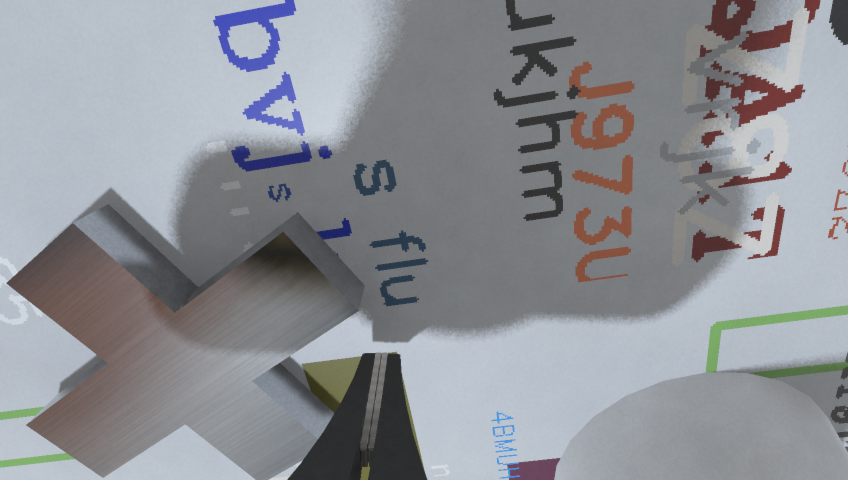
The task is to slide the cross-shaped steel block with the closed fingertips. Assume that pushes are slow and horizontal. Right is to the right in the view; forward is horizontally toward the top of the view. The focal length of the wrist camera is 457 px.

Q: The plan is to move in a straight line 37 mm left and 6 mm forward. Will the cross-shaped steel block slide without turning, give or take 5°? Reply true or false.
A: false

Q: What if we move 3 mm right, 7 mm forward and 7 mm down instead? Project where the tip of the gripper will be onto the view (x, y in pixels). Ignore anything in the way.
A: [396, 319]
